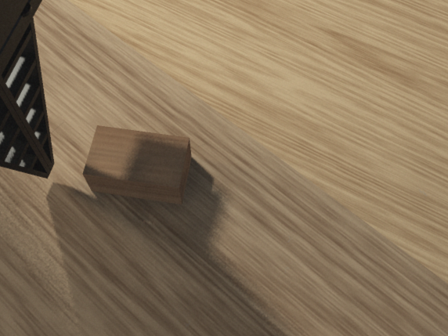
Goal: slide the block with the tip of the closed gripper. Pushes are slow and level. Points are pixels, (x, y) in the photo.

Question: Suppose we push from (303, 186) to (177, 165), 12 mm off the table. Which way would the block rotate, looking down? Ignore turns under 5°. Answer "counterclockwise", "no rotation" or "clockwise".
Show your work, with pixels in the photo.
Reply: In the photo, it goes mostly left.
The center of mass is at (139, 164). Projected to the push's height, it's at (138, 160).
The push's line passes through the center of mass.
Pushing left, through the center of mass, slides it with almost no turn.
Answer: no rotation
